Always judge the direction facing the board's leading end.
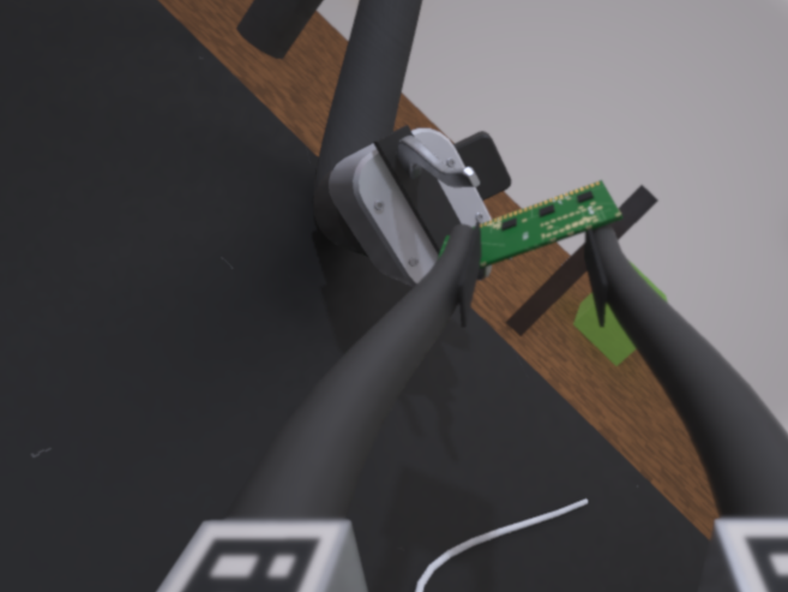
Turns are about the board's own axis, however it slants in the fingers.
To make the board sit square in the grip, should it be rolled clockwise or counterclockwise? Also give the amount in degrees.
counterclockwise, 21°
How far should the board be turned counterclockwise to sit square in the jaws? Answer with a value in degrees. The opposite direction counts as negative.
21
